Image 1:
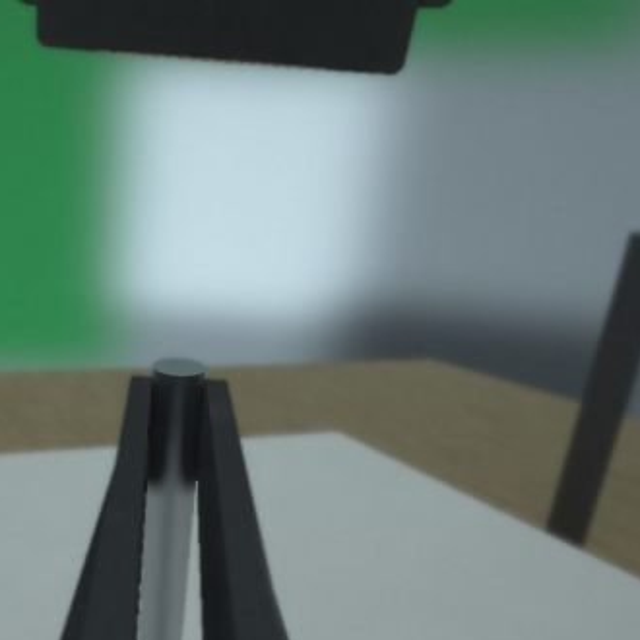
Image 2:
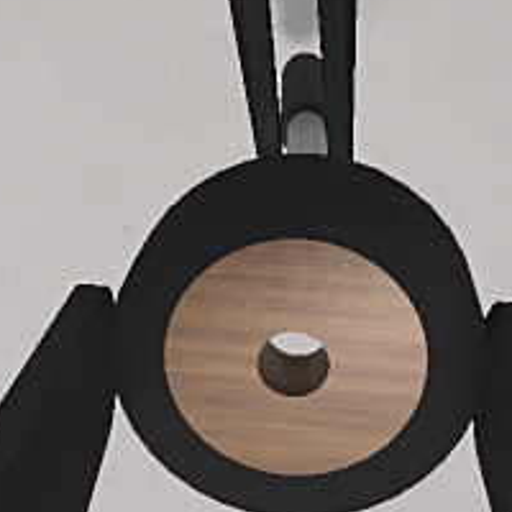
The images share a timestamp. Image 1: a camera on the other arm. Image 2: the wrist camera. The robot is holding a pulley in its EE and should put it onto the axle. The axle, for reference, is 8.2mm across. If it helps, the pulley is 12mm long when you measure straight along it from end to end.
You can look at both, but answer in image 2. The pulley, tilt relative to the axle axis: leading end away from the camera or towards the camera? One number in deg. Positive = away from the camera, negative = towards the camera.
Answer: 1
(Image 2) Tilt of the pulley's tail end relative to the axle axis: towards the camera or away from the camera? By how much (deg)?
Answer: towards, 1°
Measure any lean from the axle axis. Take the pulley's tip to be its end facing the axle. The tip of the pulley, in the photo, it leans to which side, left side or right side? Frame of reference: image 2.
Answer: right
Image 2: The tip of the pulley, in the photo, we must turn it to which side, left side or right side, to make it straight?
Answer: left
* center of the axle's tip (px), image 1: x=179, y=366
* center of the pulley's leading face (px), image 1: x=215, y=61
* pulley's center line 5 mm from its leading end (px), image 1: x=221, y=14
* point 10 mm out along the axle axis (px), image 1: x=183, y=301
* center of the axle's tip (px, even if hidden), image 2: x=309, y=218
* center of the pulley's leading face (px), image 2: x=298, y=325
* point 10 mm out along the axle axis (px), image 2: x=310, y=239
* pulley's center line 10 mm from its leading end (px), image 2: x=294, y=358
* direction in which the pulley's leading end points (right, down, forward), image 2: [0.14, -0.48, 0.87]
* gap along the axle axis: 40.5 mm
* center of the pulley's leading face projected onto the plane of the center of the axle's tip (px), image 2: x=298, y=222
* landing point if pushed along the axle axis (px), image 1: x=192, y=366
